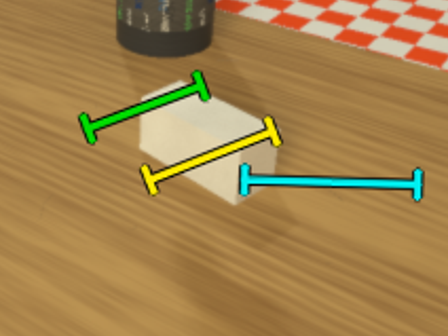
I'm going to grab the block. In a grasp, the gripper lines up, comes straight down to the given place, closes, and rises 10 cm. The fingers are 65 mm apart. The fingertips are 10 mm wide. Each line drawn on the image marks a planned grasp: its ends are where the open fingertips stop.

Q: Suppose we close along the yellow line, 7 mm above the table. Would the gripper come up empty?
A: No.
